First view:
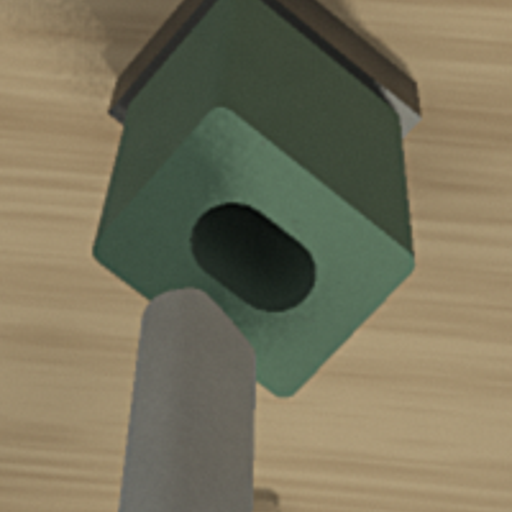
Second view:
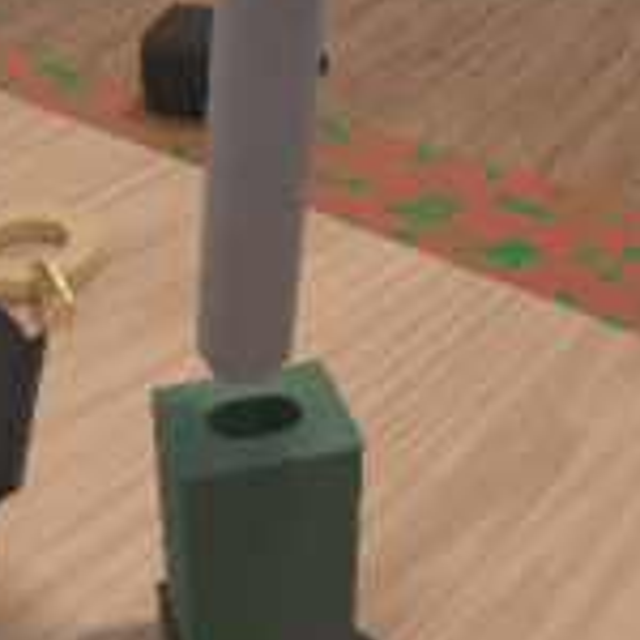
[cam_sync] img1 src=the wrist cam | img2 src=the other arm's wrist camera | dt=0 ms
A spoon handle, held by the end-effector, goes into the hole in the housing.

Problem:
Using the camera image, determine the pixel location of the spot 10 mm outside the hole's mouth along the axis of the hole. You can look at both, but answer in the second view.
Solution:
(253,355)

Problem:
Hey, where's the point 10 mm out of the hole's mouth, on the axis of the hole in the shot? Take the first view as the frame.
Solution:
(250,303)

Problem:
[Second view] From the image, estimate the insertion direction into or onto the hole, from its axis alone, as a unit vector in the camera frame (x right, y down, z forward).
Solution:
[0.04, 0.88, 0.48]

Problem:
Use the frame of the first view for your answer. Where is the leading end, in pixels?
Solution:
(200,319)

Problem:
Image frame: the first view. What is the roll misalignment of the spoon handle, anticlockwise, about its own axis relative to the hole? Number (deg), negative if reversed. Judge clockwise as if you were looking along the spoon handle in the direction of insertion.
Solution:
-12

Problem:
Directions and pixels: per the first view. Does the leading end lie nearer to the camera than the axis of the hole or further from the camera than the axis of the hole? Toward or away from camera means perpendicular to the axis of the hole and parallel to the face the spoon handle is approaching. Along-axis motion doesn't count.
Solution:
further

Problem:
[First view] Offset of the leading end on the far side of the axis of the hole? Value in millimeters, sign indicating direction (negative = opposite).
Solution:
1.9

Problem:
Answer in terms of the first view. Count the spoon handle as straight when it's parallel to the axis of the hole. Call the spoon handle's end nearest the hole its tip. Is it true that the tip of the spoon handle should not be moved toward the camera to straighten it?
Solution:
Yes

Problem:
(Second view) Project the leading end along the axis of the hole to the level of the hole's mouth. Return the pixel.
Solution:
(243,438)

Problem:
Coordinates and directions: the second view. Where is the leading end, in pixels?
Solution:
(242,373)

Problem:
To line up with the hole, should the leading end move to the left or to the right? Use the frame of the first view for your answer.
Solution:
right

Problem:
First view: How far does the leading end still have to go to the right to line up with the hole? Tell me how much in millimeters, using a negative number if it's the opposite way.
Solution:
4.2

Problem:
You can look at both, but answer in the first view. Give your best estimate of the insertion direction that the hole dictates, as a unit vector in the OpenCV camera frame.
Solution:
[0.03, -0.44, 0.90]

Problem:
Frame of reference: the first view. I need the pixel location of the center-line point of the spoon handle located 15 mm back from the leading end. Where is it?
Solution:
(193,412)

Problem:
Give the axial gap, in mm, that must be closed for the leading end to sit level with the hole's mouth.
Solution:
10.4 mm

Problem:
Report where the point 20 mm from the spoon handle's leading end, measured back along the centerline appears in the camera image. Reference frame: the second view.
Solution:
(252,238)

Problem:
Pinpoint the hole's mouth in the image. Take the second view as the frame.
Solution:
(254,416)

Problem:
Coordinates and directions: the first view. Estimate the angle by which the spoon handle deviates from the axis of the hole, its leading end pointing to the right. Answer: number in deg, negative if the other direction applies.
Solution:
-1

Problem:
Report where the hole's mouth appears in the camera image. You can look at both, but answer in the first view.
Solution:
(253,258)

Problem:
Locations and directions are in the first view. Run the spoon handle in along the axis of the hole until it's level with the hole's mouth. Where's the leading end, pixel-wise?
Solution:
(206,271)

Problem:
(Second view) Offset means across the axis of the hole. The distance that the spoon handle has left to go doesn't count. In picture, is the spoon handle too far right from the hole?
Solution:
No

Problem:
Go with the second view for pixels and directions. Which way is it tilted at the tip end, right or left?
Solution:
left
